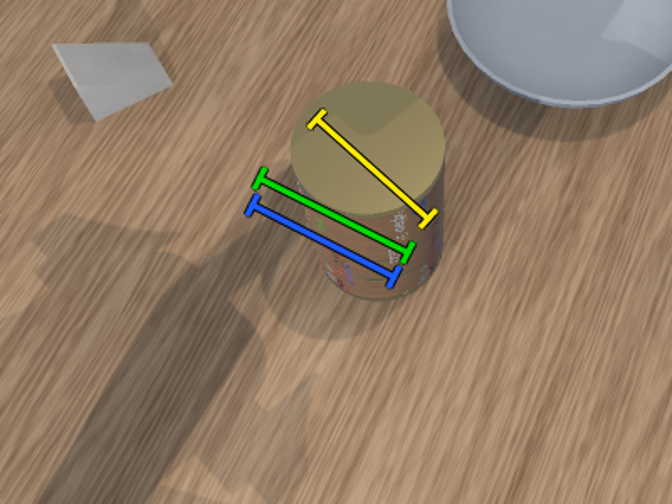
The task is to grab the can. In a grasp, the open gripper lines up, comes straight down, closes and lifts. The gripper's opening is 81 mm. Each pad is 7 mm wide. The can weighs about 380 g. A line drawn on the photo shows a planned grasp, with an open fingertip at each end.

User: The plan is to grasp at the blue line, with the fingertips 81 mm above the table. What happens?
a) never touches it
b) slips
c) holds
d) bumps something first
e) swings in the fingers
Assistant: a
